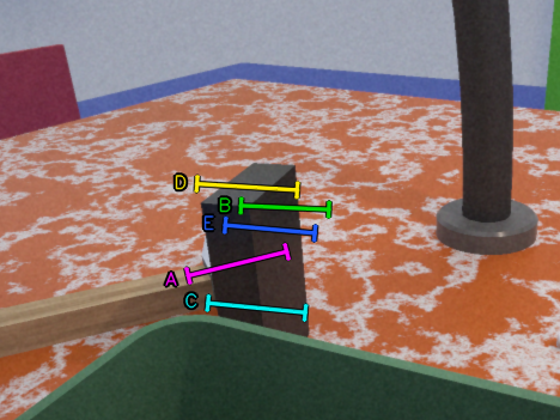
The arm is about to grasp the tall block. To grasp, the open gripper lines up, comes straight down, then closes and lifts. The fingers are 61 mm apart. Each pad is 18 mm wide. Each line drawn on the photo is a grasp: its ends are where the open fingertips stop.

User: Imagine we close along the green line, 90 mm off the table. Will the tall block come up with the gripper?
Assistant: No
